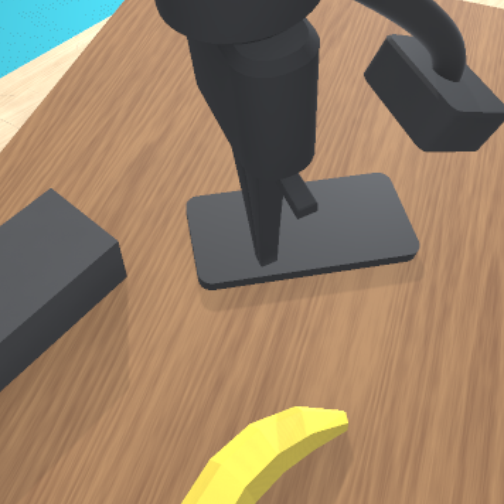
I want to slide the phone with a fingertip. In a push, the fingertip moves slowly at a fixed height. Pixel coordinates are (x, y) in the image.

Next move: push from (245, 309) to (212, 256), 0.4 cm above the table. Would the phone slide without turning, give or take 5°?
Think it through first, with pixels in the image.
In the image, it goes mostly up.
The center of mass is at (299, 228).
The push's line passes left of the center of mass.
Pushing up, left of the center of mass, turns it clockwise.
Answer: No.
